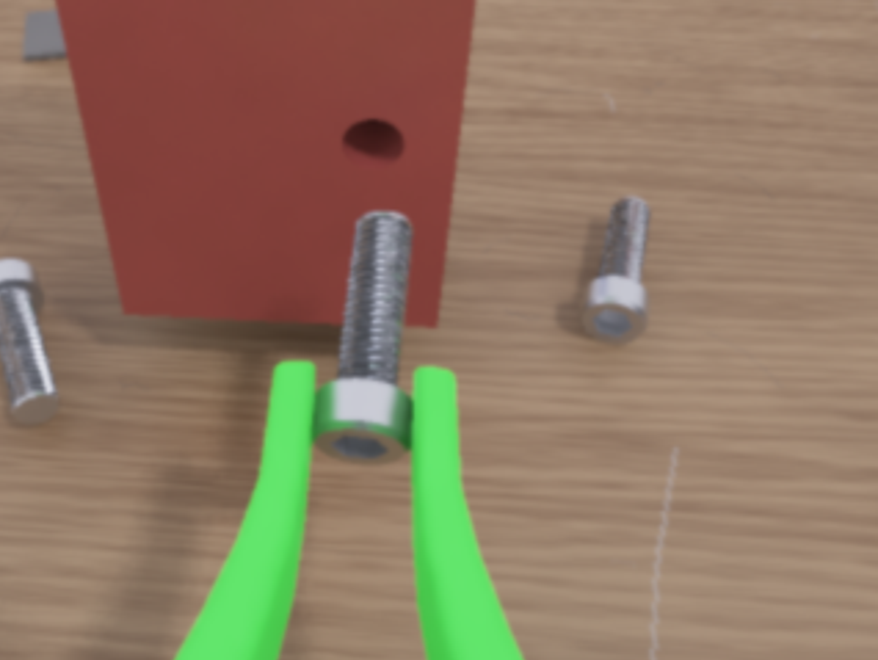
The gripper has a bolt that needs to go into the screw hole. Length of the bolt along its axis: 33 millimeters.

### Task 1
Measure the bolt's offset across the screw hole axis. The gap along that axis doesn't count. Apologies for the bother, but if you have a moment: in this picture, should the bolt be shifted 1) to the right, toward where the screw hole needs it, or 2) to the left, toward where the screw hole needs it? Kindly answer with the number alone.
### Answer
2

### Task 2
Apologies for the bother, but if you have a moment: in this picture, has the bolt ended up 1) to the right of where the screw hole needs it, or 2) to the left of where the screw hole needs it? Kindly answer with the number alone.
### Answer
1

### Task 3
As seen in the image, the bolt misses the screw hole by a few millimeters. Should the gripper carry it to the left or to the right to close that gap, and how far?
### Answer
To the left, 2 mm

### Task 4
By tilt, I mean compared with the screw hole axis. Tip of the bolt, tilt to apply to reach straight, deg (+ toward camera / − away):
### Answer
-12°

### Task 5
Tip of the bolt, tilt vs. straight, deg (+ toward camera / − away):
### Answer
12°

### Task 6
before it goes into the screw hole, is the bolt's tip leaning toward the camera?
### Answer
yes

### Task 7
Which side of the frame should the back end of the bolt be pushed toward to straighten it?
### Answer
Right

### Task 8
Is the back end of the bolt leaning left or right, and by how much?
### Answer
Left, 4°

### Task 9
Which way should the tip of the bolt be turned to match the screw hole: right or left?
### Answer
Left

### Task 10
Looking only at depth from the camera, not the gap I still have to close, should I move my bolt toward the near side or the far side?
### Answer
Toward the near side.
